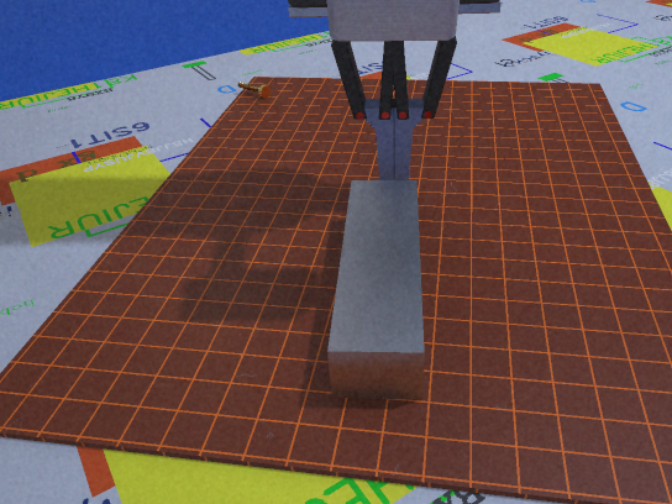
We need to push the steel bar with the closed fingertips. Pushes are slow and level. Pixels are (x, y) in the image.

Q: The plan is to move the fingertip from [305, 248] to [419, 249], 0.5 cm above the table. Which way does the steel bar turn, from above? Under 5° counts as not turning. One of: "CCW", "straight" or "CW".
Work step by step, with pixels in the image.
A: In the image, it goes mostly right.
The center of mass is at [381, 271]. Projected to the push's height, it's at [381, 284].
The push's line passes above the center of mass.
Pushing right, above the center of mass, turns it clockwise.
Answer: CW
